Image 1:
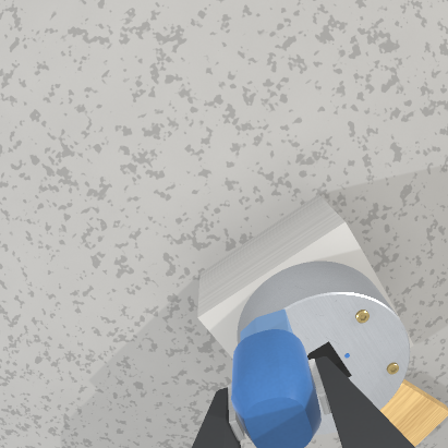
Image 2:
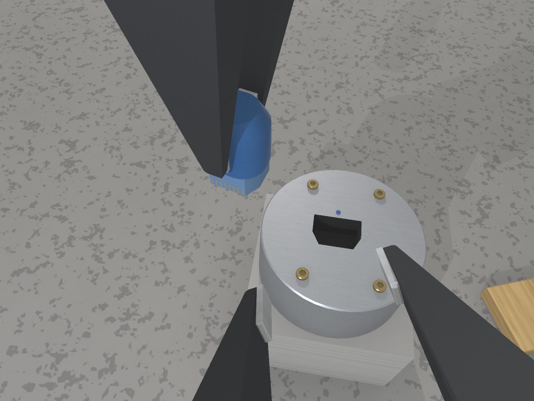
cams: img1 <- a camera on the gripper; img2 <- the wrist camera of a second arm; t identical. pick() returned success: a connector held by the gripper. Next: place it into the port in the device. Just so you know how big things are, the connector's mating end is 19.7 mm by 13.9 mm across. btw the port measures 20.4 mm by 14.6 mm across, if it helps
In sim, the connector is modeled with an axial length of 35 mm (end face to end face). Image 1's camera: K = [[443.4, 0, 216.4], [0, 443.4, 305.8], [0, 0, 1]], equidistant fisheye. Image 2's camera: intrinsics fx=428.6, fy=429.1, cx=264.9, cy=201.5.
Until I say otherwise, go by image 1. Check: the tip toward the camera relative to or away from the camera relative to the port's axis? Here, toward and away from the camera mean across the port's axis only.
toward
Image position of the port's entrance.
(324, 368)
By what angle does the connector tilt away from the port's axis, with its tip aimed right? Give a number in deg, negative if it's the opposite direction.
+3
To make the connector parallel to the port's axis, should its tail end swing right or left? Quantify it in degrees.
right, 3°
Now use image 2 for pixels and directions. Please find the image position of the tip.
(236, 175)
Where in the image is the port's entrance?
(336, 231)
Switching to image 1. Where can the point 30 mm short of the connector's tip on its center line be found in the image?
(277, 414)
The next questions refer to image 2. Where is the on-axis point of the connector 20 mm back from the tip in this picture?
(232, 138)
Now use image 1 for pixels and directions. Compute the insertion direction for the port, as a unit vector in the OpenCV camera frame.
[-0.01, -0.46, 0.89]
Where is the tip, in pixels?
(271, 344)
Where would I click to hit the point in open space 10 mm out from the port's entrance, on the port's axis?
(330, 384)
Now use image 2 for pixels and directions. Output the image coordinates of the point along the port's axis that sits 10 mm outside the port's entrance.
(341, 218)
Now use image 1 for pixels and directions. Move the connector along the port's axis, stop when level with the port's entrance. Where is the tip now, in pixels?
(260, 295)
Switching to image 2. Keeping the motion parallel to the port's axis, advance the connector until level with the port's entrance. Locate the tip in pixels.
(238, 223)
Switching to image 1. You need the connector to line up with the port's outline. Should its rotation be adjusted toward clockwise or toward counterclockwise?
It should be adjusted toward counterclockwise.
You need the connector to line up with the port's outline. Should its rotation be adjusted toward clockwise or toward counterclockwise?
It should be adjusted toward counterclockwise.
